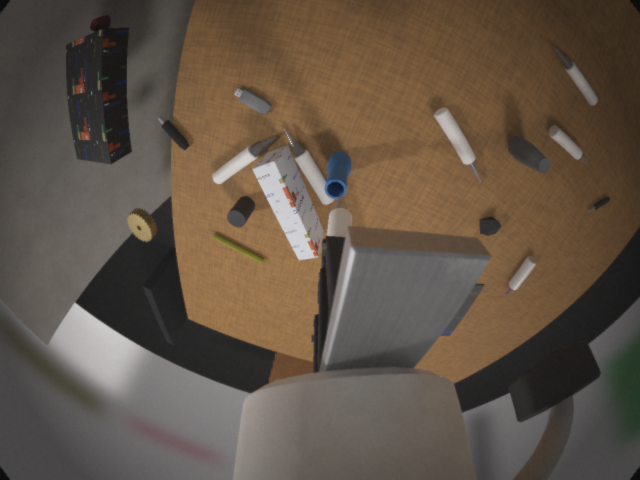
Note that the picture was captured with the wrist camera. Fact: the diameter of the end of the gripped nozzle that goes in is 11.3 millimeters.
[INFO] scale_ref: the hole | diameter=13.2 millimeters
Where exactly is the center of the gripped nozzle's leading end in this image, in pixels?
(341, 193)
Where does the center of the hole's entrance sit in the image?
(335, 189)
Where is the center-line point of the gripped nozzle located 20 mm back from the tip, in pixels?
(340, 208)
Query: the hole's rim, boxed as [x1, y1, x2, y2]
[327, 181, 344, 197]
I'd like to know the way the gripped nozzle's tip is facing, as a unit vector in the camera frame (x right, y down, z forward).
[0.09, -0.67, 0.74]
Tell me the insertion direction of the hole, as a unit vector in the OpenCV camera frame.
[0.13, -0.62, 0.77]
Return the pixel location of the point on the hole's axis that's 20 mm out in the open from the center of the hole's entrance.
(333, 202)
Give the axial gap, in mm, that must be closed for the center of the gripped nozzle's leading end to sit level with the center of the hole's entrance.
5 mm
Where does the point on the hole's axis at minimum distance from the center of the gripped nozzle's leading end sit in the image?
(335, 192)
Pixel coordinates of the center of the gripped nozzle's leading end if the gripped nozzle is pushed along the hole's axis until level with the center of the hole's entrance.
(341, 190)
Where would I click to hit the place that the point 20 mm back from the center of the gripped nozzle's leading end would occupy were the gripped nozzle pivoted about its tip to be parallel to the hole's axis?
(339, 207)
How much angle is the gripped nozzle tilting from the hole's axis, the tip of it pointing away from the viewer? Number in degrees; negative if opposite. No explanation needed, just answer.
-3
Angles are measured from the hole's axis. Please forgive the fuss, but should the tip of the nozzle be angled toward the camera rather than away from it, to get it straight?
No
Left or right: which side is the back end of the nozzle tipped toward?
Right
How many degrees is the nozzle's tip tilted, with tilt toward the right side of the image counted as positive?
-3°
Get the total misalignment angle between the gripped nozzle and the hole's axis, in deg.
4
